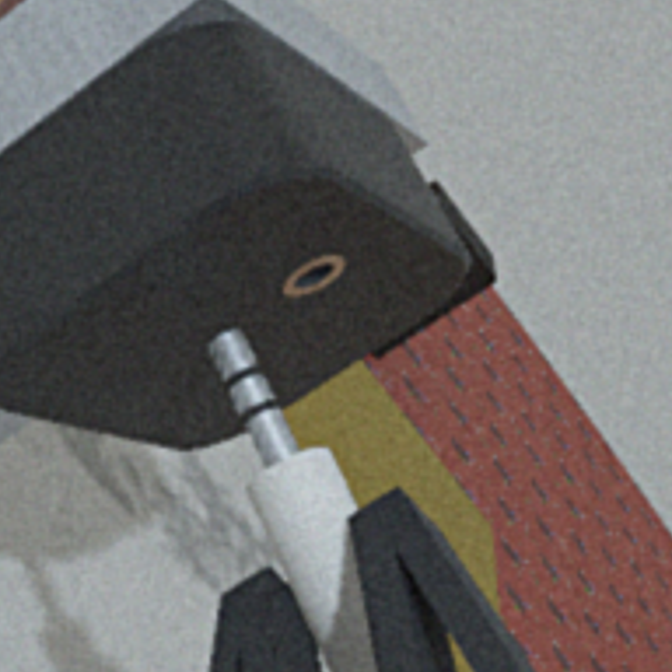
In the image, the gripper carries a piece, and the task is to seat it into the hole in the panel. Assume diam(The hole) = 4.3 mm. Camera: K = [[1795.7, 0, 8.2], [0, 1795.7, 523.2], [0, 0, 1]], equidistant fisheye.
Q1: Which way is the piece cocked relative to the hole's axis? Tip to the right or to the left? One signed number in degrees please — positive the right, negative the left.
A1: 1
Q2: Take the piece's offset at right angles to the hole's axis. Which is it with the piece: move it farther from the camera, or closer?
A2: Move it farther from the camera, 3.8 mm.
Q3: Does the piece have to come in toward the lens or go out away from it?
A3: out
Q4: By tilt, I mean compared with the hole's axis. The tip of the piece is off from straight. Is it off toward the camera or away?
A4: toward
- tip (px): (222, 335)
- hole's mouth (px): (314, 275)
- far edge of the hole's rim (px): (317, 283)
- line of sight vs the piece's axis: 73°
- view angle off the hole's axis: 68°
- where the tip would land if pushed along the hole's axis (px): (211, 312)
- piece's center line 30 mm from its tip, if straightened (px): (365, 622)
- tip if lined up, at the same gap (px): (326, 298)
